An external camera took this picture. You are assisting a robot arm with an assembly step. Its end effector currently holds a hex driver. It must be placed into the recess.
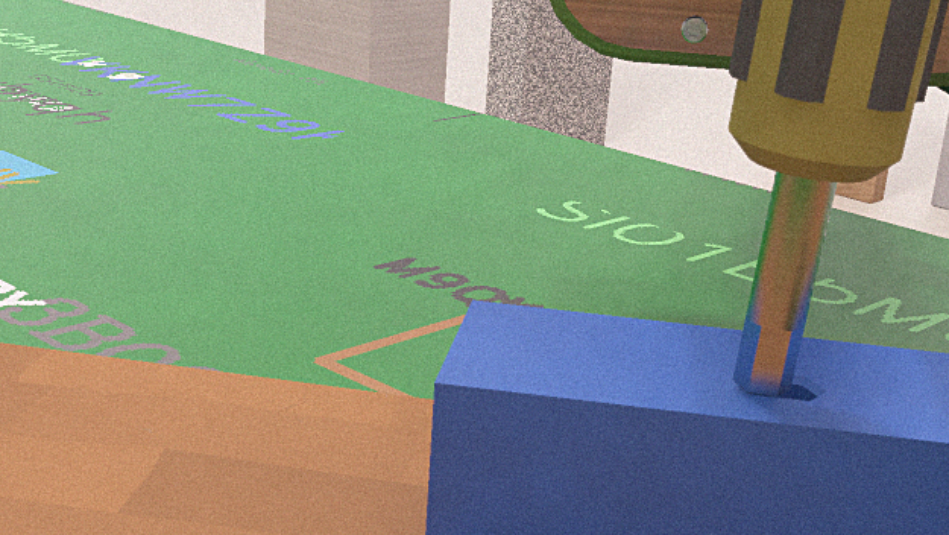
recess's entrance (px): (789, 386)
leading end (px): (760, 387)
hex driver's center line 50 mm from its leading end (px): (840, 18)
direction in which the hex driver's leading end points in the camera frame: [-0.12, 0.91, 0.40]
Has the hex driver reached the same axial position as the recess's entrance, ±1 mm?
yes
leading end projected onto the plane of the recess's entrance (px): (760, 389)
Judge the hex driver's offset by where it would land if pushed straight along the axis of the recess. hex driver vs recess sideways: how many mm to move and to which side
4 mm, right
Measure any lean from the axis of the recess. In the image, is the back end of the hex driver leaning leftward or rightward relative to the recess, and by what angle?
Rightward, 3°
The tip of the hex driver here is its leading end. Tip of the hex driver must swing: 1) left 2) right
2
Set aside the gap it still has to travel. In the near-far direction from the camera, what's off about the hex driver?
It's too near the camera.
